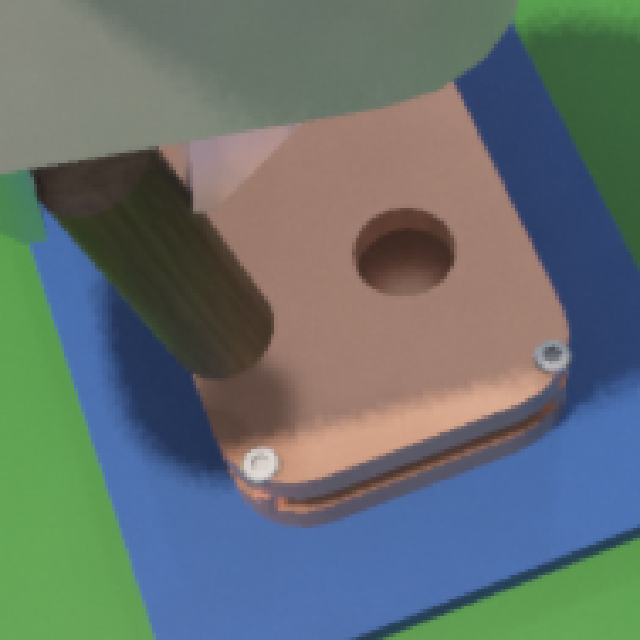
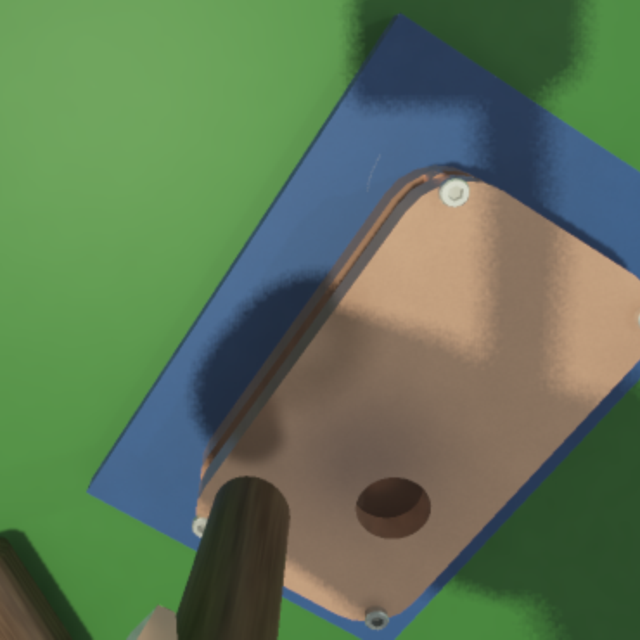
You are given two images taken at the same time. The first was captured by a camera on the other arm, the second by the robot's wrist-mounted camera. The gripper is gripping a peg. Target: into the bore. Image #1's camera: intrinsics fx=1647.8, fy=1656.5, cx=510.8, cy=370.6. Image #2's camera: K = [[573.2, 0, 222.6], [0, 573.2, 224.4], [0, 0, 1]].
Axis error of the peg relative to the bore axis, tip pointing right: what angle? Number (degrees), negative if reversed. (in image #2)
6
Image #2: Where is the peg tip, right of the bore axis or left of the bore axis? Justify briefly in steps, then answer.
Tip at (252, 507), bore at (393, 508)
Gap along the axis ≈ 11.0 mm
Pushed straight in, it lands at (252, 474)
Its miss has a component of 133.7 px left
Scale that way ≈ 4.11 px/mm
Offset = 133.7 / 4.11 = 32.5 mm
So: Left
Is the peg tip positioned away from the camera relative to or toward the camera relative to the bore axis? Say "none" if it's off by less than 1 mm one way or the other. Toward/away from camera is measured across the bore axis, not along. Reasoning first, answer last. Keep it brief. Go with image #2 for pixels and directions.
Image #2: tip at (252, 507), bore at (393, 508)
Image #1: tip at (228, 337), bore at (404, 251)
Let g be the gap along the axis, d the offset away from image #2's camera, and s the offset to the right in image #2
s ≈ -32.5 mm
In image #2 it looks -6.6 mm out along the axis: 0.68 g + 0.72 d + 0.11 s = -6.6
In image #1 it looks -10.0 mm out along the axis: 0.52 g - 0.48 d + 0.7 s = -10.0
Solving: g = 11.0 mm, d = -14.6 mm
So: Toward
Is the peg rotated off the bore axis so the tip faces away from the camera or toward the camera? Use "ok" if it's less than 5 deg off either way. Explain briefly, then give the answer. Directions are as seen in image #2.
Tip at (252, 507)
30 mm back along its center line: (229, 611)
If it were straight, that would be at (251, 634)
The difference has a component of 22.4 px toward the camera
At about 4.53 px/mm, that's 22.4 / 4.53 = 4.9 mm
Its back end leans asin(4.9 / 30) = 9° that way, so its tip points away from the camera
So: Away
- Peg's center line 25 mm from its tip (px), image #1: (169, 262)
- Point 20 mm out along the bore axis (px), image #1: (395, 188)
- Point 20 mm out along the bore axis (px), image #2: (415, 579)
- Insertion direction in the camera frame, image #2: [0.05, -0.27, 0.96]
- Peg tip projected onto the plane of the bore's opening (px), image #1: (238, 367)
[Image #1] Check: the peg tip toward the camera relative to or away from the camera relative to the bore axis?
Toward
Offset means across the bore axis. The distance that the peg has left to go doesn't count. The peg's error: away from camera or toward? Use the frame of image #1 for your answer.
Toward the camera.
